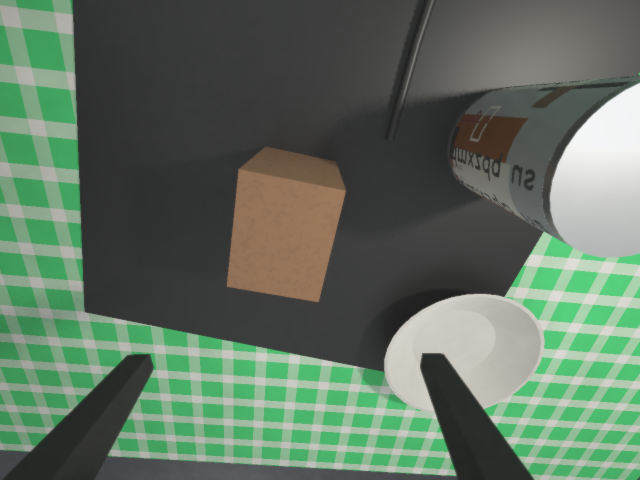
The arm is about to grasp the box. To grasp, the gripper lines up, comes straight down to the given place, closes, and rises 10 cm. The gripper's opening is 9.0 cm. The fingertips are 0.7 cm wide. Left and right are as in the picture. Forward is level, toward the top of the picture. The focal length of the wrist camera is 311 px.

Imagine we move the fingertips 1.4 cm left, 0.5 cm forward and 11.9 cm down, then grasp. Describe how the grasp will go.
It's held firmly, and lifts cleanly.
